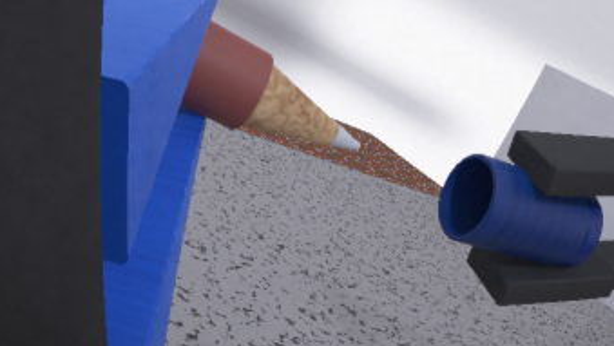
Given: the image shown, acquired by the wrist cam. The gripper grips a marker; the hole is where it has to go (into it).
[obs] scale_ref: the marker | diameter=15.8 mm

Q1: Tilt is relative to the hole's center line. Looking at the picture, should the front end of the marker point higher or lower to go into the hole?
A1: higher
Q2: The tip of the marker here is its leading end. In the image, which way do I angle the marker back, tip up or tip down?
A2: Tip up
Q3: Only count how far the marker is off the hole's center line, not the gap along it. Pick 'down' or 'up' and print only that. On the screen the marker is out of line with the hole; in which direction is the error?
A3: up
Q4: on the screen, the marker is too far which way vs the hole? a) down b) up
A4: b
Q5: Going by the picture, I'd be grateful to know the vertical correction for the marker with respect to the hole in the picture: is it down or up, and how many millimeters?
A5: Down, 2.5 mm
